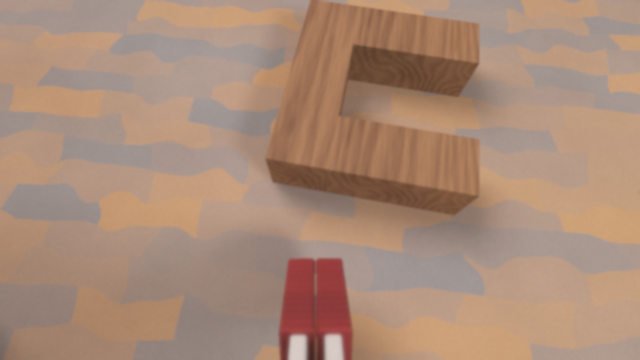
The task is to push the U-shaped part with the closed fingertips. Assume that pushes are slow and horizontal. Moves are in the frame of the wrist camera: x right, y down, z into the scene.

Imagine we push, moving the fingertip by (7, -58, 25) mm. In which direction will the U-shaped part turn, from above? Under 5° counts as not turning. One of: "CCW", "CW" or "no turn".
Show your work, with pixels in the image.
The push goes from (315, 288) to (335, 115).
In the image, it goes mostly up.
The center of mass is at (366, 99). Projected to the push's height, it's at (368, 91).
The push's line passes left of the center of mass.
Pushing up, left of the center of mass, turns it clockwise.
Answer: CW
